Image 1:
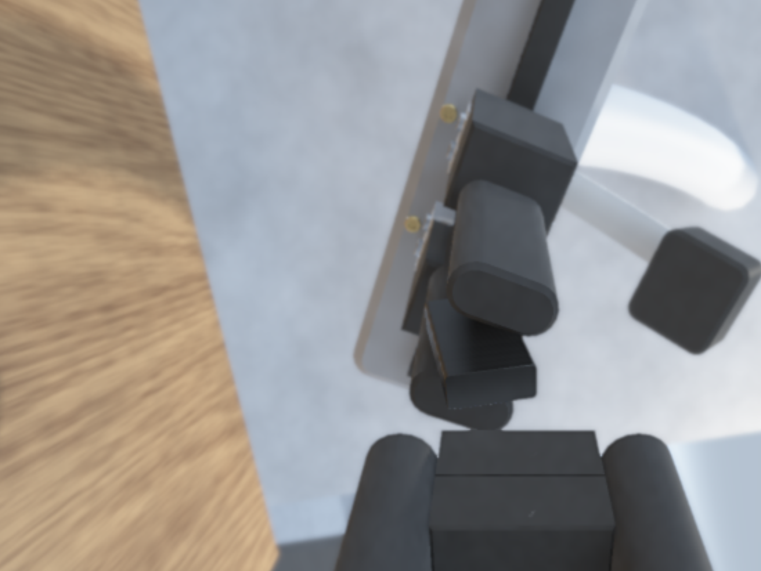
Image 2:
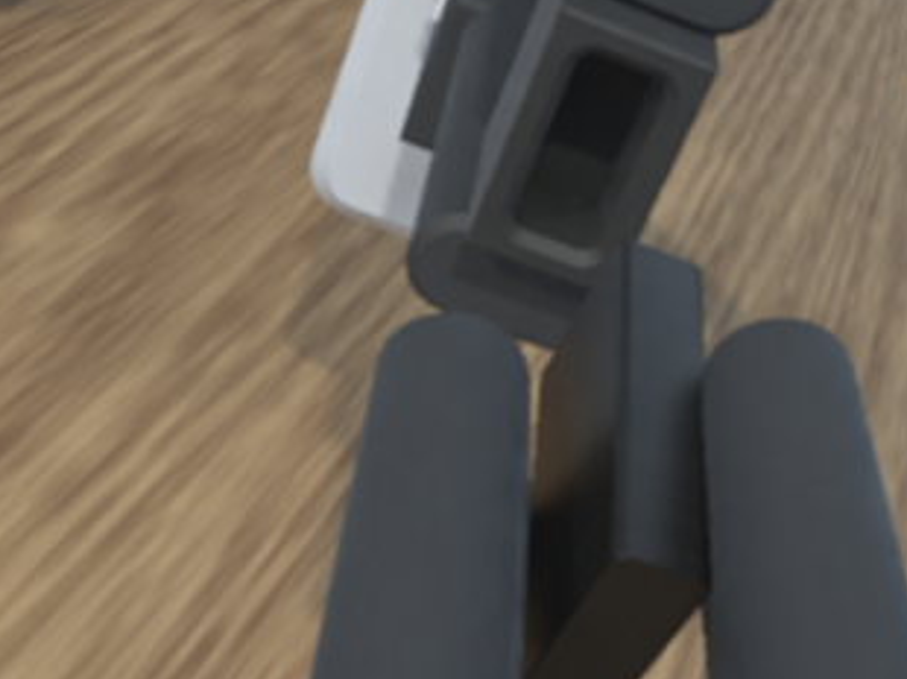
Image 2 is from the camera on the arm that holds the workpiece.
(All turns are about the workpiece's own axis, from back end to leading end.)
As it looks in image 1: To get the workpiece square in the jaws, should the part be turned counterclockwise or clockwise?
clockwise
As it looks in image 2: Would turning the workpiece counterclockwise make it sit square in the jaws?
yes
